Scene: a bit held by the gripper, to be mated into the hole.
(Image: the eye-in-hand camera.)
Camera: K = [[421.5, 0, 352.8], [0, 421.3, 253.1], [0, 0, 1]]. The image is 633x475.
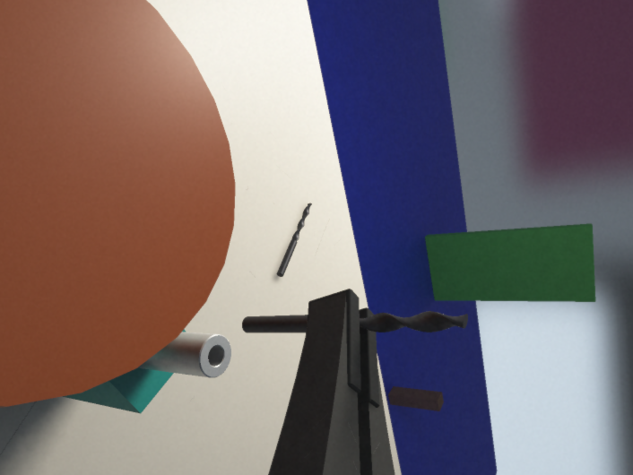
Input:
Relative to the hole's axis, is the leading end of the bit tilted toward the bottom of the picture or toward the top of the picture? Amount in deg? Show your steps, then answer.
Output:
Leading end at (246, 324)
50 mm back along its center line: (368, 322)
If it were straight, that would be at (370, 330)
The difference has a component of 7.4 px toward the top of the picture
At about 3.34 px/mm, that's 7.4 / 3.34 = 2.2 mm
Its back end leans asin(2.2 / 50) = 3° that way, so its leading end points toward the bottom of the picture
Answer: down, 3°
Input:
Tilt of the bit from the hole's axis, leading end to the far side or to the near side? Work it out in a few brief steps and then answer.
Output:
If it were straight, the bit would be seen about 47° from end-on
It's seen about 45° from end-on
Its back end leans 47 - 45 = 2° to the near side, so its leading end points to the far side
Answer: far side
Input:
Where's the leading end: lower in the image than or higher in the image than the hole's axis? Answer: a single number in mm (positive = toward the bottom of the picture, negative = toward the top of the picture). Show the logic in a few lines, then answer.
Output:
Leading end at (246, 324), hole at (216, 355)
Gap along the axis ≈ 13.7 mm
Pushed straight in, it lands at (219, 323)
Its miss has a component of 32.7 px toward the top of the picture
Scale that way ≈ 2.74 px/mm
Offset = 32.7 / 2.74 = 11.9 mm
Answer: -11.9
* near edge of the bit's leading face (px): (241, 324)
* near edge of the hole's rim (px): (208, 355)
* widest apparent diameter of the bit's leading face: 13 px
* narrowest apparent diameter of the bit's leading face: 9 px
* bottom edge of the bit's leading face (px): (246, 331)
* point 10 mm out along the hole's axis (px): (236, 357)
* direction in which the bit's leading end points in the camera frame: [-0.86, 0.10, 0.50]
